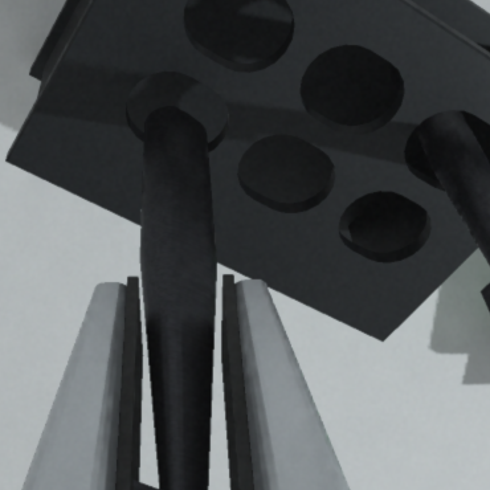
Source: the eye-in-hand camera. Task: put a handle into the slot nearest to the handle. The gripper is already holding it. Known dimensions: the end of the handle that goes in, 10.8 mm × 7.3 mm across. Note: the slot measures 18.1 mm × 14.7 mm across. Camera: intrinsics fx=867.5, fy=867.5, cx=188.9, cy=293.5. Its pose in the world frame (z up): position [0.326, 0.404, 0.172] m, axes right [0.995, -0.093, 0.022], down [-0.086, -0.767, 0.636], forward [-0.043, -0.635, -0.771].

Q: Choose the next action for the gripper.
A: It's lined up and straight, so push it straight in.
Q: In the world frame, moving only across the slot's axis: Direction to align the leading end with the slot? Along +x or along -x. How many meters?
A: 0.0003 m +x
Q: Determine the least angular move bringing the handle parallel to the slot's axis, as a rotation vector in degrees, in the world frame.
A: [0, 0, 0]
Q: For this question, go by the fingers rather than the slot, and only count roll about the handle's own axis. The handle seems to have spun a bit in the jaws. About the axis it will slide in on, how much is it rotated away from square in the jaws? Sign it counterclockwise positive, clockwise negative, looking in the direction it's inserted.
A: -32°
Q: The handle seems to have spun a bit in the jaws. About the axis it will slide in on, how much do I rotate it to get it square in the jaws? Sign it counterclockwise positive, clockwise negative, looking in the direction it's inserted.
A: 32°
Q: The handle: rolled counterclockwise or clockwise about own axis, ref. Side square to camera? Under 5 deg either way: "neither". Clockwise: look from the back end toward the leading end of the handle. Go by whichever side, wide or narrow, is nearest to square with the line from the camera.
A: clockwise
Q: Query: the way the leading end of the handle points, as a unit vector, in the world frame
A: [0.00, -0.01, -1.00]
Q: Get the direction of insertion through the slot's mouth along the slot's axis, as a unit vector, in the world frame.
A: [0.00, 0.00, -1.00]
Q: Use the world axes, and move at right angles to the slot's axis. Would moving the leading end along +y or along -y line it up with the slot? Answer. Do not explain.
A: -y
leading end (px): (175, 120)
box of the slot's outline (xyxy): [125, 71, 229, 158]
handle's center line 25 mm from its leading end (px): (177, 202)
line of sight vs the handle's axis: 28 deg
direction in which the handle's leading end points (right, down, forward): [-0.02, -0.63, 0.78]
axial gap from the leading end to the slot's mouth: 0.0029 m
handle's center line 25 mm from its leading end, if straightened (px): (177, 203)
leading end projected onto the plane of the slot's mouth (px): (175, 112)
